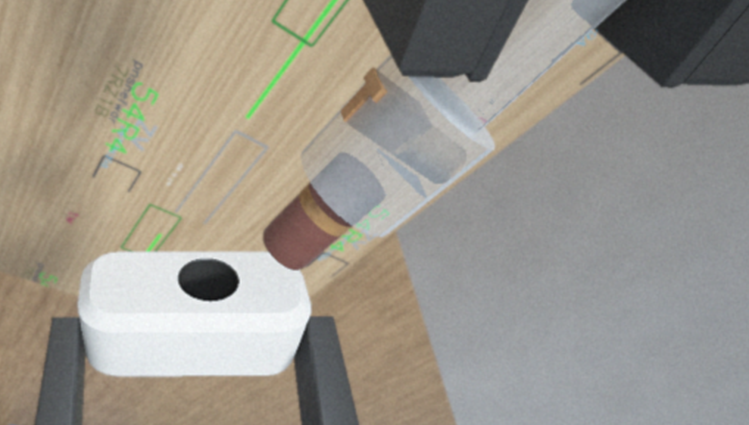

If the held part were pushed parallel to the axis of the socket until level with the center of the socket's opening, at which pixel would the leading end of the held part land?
(274, 281)
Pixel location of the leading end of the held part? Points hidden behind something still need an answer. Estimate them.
(283, 249)
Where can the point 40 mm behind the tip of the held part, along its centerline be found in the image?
(510, 36)
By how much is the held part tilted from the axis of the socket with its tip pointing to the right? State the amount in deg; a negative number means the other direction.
-29
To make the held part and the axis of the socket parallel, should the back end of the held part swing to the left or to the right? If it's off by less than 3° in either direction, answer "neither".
left
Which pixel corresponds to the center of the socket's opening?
(208, 279)
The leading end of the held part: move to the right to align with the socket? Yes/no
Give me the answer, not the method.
no
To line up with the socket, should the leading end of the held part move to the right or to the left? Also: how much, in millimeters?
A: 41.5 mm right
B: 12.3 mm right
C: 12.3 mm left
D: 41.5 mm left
C
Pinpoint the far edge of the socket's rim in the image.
(213, 259)
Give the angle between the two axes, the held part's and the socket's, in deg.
30°
